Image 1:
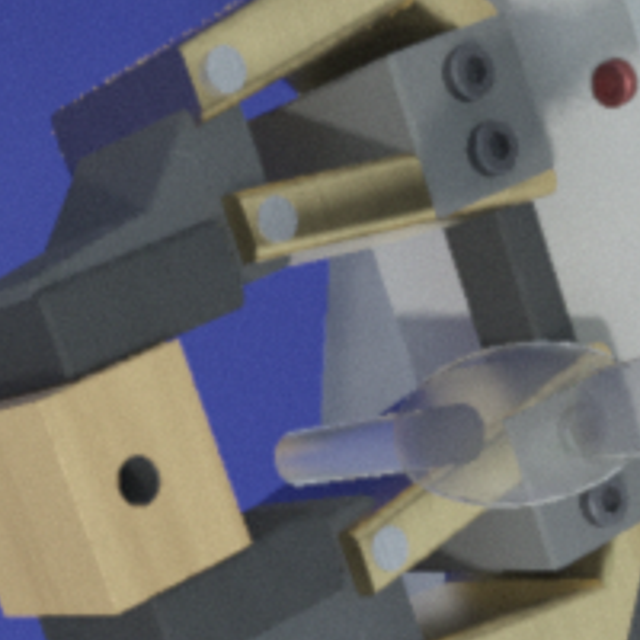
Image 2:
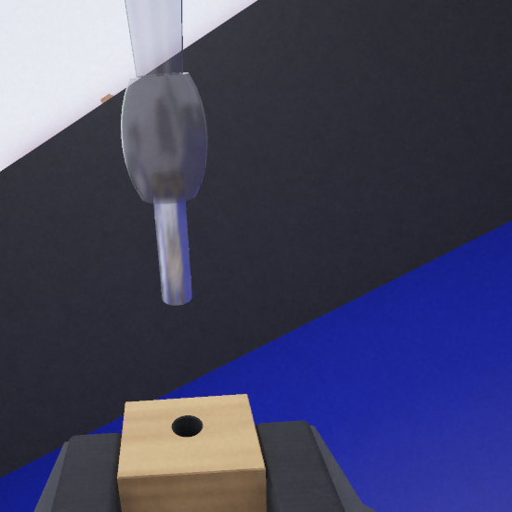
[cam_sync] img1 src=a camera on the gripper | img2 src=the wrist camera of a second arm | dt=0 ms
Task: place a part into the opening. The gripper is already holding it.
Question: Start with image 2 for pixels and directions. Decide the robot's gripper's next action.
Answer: It's lined up and straight, so push it straight in.
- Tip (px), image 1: (295, 458)
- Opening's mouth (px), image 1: (138, 481)
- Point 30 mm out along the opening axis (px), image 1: (357, 448)
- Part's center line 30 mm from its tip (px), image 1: (594, 413)
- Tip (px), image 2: (177, 298)
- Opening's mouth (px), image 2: (187, 425)
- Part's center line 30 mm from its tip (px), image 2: (160, 83)
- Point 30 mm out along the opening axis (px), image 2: (173, 251)
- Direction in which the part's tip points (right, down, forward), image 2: [0.08, 0.94, 0.33]
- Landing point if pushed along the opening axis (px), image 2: (187, 425)
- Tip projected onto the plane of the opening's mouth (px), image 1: (138, 481)
